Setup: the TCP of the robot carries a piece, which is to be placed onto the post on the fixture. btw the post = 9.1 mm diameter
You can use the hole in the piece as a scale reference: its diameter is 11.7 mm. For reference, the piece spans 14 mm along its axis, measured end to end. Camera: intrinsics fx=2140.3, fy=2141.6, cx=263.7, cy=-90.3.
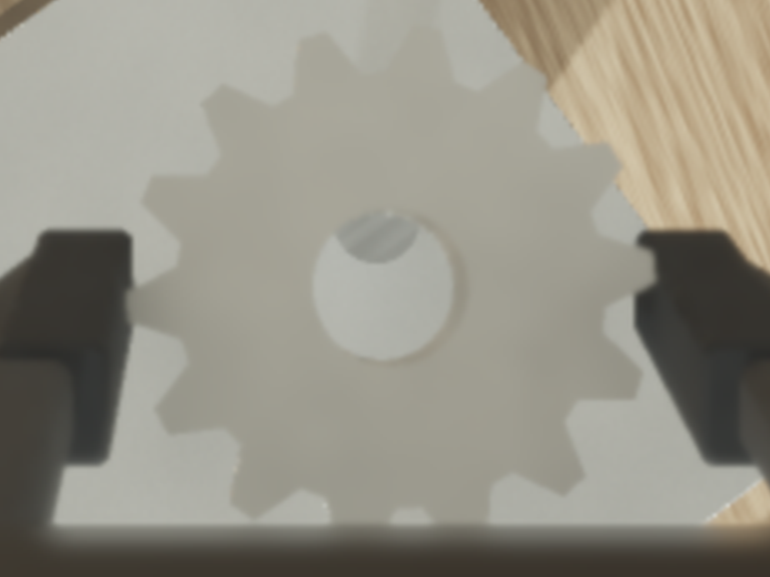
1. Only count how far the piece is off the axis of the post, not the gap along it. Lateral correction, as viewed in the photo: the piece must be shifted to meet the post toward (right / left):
Right
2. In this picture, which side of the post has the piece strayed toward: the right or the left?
It has strayed toward the left.
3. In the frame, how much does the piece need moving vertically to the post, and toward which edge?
5 mm, toward the top edge
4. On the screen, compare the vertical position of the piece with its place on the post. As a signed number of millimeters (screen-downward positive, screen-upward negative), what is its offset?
+5 mm
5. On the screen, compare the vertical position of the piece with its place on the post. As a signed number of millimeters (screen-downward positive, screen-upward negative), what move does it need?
-5 mm
